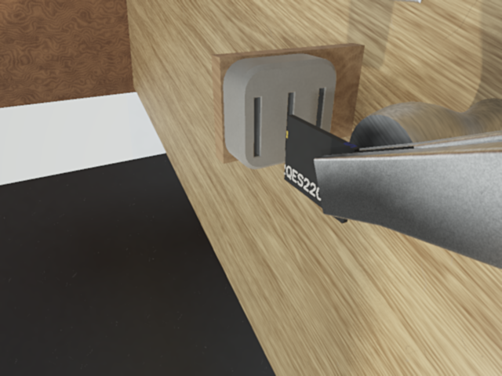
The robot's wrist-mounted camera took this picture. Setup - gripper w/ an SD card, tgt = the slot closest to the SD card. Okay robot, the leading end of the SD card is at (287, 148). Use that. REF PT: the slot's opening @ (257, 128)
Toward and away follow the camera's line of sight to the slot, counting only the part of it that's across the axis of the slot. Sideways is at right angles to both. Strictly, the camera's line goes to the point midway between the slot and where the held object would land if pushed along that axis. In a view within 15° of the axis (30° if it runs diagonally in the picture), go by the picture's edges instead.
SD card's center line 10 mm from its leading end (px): (304, 158)
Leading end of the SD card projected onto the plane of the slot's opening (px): (257, 128)
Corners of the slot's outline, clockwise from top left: (254, 98), (261, 97), (259, 156), (254, 157)
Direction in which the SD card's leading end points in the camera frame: [-0.47, -0.43, 0.77]

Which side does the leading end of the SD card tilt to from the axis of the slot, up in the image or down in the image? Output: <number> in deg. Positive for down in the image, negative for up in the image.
0
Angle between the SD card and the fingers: 25°
